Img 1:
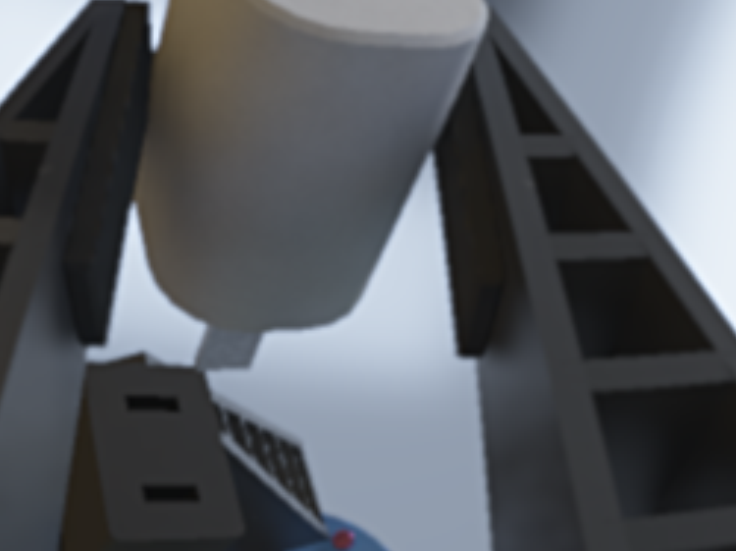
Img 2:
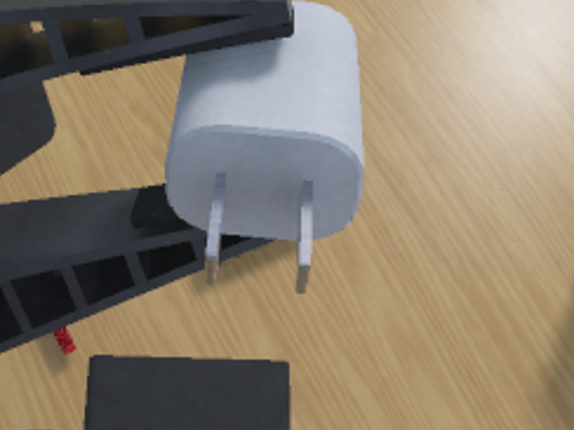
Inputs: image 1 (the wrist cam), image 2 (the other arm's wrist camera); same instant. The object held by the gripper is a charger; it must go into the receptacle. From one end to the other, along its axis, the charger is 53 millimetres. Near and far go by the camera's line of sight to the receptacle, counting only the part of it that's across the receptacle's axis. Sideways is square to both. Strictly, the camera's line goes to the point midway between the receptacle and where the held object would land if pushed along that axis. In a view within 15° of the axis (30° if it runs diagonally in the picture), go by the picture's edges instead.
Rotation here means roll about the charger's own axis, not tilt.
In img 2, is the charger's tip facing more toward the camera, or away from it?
toward
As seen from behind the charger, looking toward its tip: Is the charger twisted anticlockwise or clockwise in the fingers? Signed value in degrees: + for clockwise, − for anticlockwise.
-16
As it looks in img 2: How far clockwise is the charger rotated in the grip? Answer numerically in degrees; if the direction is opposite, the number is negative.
16
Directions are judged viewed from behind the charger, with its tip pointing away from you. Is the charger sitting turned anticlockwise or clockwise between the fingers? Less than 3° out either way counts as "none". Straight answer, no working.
anticlockwise
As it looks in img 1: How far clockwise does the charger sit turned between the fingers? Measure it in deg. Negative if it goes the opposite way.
-16
